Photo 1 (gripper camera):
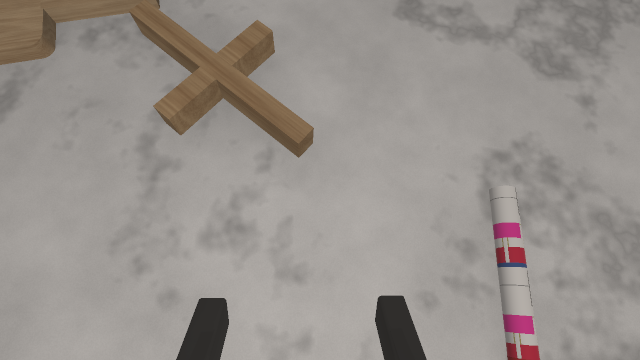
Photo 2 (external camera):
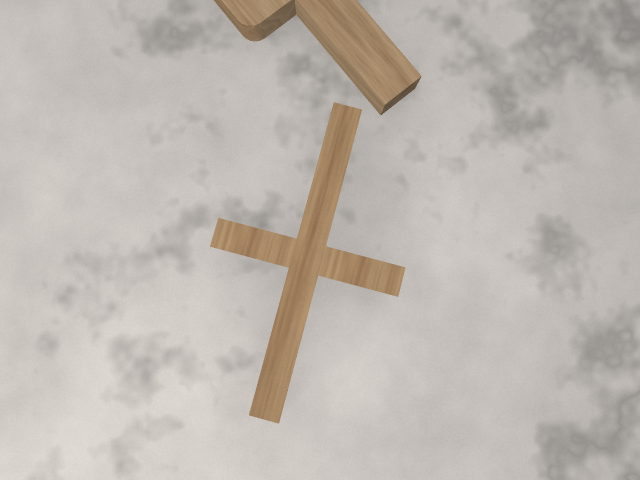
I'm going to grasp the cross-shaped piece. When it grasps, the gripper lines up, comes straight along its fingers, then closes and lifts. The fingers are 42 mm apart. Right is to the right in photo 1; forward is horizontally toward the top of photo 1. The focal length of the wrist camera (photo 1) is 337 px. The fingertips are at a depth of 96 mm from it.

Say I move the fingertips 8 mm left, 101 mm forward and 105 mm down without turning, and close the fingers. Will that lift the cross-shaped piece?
No.

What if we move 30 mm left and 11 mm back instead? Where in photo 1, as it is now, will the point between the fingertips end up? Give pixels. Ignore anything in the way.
[191, 354]

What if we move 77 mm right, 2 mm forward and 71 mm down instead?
[458, 301]
